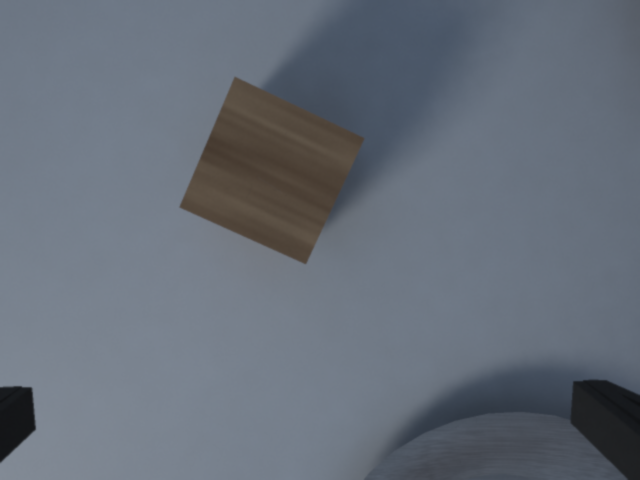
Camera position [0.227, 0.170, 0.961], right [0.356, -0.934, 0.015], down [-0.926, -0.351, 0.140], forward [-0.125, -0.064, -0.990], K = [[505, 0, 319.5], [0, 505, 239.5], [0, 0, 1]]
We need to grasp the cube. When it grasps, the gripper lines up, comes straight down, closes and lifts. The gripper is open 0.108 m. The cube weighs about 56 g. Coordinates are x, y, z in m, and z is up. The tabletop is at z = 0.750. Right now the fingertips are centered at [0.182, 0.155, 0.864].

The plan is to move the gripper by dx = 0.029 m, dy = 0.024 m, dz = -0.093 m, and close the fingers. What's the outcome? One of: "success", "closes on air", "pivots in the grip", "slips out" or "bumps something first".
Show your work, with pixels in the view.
Open fingertips: [130, 200] and [419, 199]
Their height above the table: 0.021 m
Way in: clear.
The fingers overlap it by 0.024 m from their tips.
Width at the pads: 0.051 m
Once gripped, the pads press on it about 10° from head-on.
Weight: about 56 g
Center of mass: [276, 172], 0.013 m horizontally from the middle of where it's gripped
The pads can hold that.
Answer: success

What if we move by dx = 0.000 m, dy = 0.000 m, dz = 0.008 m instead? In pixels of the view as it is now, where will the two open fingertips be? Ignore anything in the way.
[11, 428] and [592, 421]

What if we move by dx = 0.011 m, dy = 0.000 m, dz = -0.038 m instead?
[123, 306] and [516, 303]

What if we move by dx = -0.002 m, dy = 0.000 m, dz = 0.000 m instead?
[32, 417] and [565, 411]

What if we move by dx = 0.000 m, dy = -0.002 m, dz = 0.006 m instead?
[25, 426] and [595, 419]

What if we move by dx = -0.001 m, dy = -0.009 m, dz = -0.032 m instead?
[134, 364] and [539, 360]

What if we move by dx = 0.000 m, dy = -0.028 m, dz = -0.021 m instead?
[193, 405] and [629, 399]
